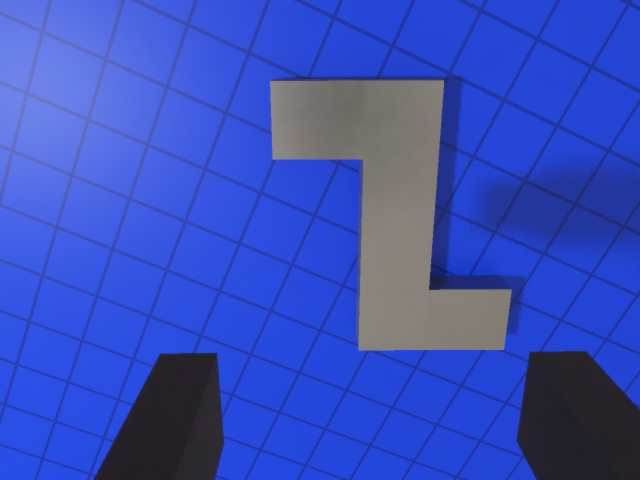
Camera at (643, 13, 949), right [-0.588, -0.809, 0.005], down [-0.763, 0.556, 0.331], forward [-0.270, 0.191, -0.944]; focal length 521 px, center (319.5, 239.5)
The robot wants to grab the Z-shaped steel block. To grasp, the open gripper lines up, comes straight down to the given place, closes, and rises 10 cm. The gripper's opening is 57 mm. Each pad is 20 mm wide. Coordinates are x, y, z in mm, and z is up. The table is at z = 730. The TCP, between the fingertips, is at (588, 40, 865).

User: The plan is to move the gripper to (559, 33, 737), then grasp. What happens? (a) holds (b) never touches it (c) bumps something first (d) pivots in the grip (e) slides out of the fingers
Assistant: a
